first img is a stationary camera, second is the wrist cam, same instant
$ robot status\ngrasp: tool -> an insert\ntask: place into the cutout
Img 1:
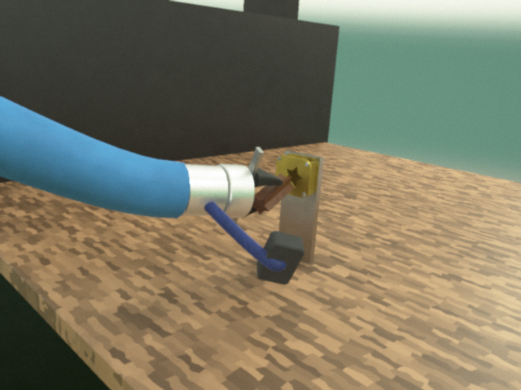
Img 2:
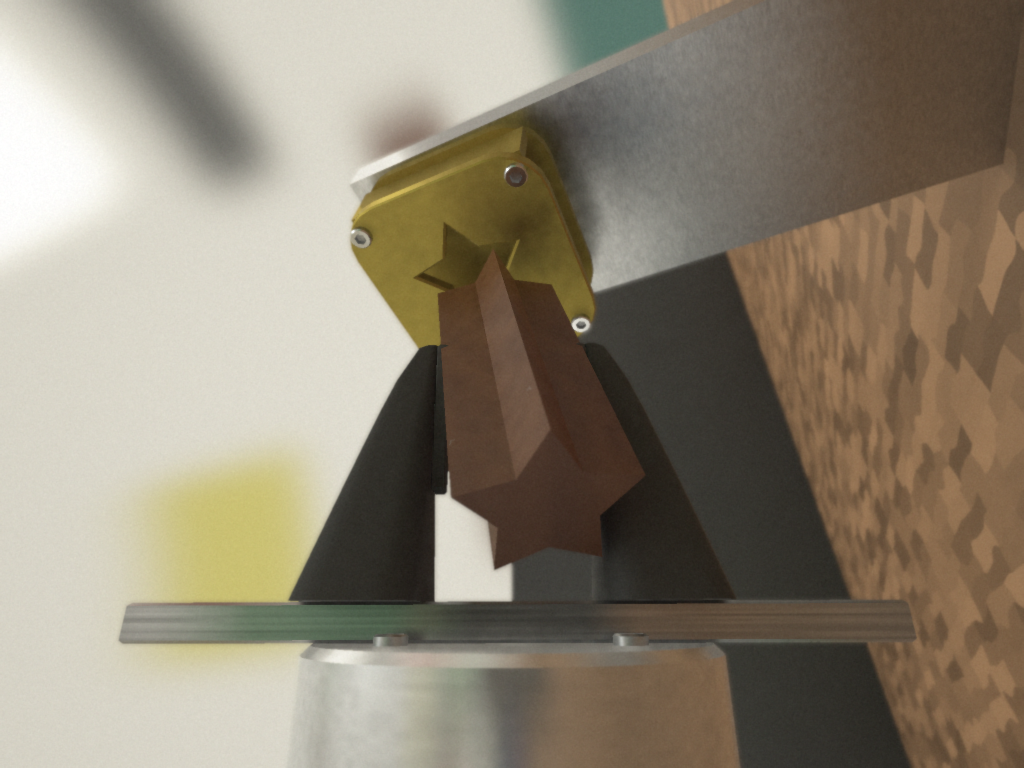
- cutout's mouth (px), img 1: (293, 176)
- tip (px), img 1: (285, 182)
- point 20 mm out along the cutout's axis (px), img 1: (284, 179)
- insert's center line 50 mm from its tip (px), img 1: (266, 199)
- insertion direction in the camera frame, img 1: [0.60, -0.19, 0.78]
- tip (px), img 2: (495, 305)
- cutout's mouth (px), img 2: (473, 275)
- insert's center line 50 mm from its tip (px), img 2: (529, 435)
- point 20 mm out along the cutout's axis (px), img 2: (462, 323)
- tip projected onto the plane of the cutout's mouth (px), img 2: (500, 276)
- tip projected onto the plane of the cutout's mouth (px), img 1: (290, 180)
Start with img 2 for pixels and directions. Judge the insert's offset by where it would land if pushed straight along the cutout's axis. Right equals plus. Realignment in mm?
-6.8 mm
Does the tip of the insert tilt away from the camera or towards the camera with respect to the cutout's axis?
away
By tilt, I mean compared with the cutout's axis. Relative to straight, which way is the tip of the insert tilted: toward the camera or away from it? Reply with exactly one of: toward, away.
away
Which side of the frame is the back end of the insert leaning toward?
Right
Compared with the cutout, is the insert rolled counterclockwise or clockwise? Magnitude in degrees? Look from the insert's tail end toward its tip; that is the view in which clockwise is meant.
clockwise, 23°
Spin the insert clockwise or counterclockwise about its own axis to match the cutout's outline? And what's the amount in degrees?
counterclockwise, 23°
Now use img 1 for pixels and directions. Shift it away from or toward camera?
Toward
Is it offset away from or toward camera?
Away
